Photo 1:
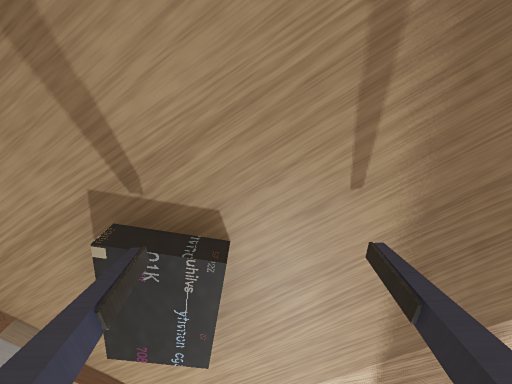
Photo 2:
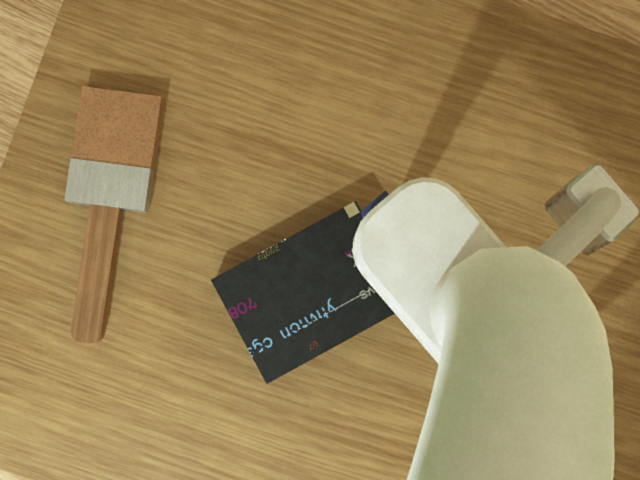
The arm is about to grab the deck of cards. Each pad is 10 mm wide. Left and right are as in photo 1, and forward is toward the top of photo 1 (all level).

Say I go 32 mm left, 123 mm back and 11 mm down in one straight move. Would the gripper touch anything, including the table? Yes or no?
Yes
